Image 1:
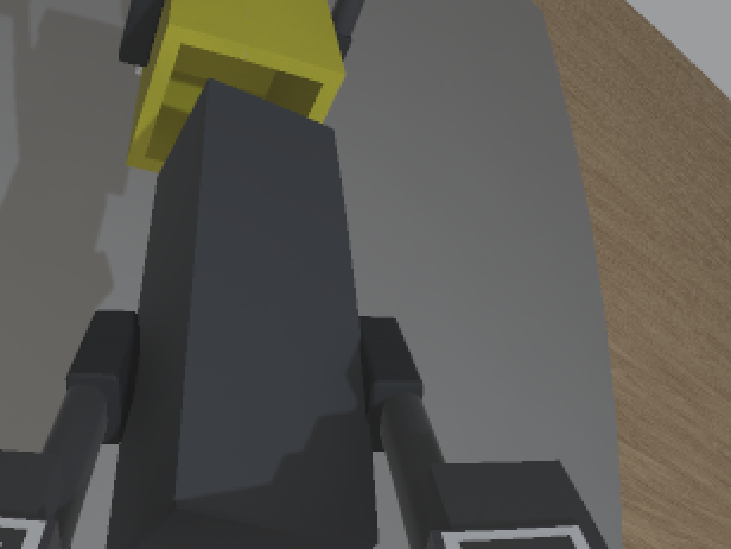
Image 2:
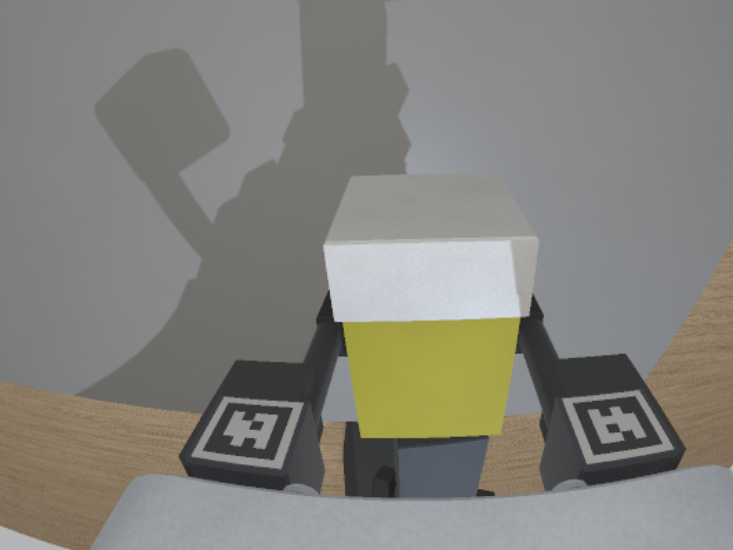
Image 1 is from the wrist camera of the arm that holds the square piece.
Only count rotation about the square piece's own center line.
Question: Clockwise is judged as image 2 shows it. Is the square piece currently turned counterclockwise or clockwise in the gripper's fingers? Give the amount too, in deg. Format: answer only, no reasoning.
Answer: counterclockwise, 24.7 degrees
